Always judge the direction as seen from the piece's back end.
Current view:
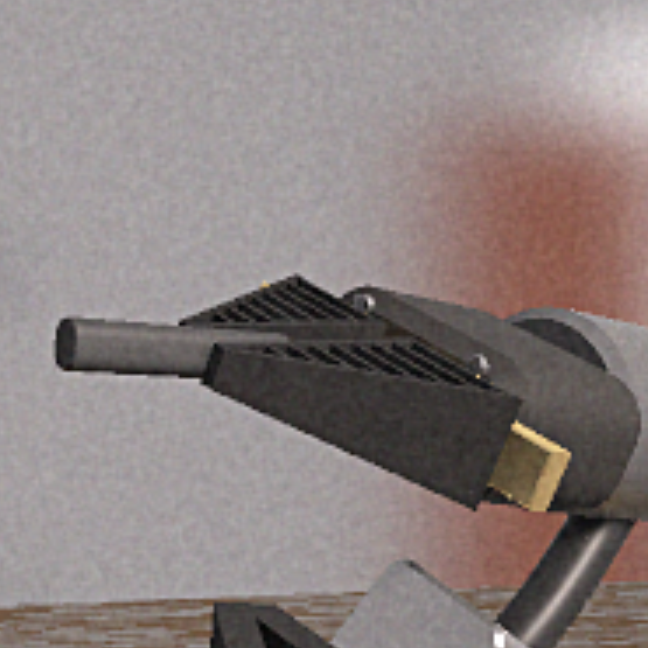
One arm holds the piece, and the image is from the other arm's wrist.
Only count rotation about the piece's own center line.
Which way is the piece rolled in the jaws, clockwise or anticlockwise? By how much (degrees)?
clockwise, 21 deg
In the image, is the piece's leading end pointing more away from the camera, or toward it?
toward
